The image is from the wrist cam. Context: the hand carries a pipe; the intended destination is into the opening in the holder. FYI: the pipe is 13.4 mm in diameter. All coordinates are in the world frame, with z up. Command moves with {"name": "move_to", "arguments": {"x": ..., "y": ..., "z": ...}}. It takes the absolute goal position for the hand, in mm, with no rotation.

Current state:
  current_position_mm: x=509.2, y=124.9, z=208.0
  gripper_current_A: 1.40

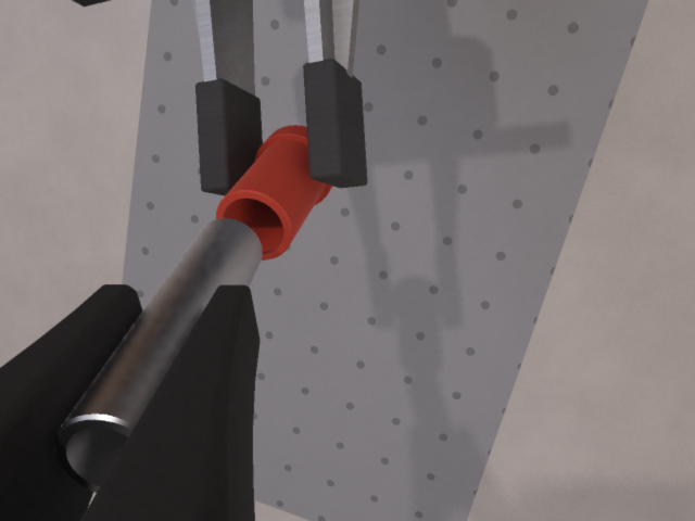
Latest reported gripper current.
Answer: 1.40 A
